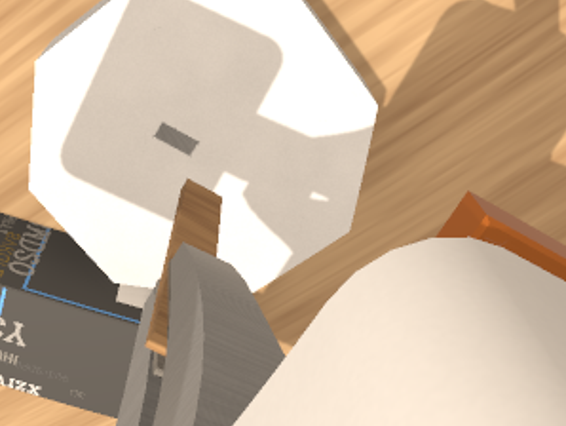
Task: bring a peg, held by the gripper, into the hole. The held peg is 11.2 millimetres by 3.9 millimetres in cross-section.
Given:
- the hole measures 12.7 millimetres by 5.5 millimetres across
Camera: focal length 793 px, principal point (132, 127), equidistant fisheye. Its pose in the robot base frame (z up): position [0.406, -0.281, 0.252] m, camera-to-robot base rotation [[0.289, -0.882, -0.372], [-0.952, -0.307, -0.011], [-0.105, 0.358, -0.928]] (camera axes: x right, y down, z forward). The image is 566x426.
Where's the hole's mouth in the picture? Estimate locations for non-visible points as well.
(176, 139)
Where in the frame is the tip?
(201, 193)
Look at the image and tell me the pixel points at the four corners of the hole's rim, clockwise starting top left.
(162, 122), (198, 142), (189, 156), (153, 137)
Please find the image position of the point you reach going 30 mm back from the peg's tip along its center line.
(194, 239)
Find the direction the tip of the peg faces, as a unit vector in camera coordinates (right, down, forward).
[0.14, -0.30, 0.94]
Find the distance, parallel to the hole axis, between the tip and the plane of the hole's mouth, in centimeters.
2.6 cm
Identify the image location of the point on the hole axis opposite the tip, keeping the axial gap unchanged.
(171, 174)
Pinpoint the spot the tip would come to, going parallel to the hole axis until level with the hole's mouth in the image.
(203, 156)
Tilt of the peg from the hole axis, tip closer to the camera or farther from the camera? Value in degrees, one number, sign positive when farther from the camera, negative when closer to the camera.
3
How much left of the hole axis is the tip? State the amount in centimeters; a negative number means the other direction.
-0.9
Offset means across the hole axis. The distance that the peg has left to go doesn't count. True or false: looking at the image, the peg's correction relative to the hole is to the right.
False
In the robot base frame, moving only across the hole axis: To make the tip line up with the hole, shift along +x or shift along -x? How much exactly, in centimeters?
+x, 0.3 cm
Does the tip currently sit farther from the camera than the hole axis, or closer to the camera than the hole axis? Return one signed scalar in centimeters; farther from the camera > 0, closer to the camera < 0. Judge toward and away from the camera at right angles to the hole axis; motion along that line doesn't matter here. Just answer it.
0.5
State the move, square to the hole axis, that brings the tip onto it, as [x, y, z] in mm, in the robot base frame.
[2.6, 9.9, 0.0]
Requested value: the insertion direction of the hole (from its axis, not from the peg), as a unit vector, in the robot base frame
[0.00, 0.00, -1.00]
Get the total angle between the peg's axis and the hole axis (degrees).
4°
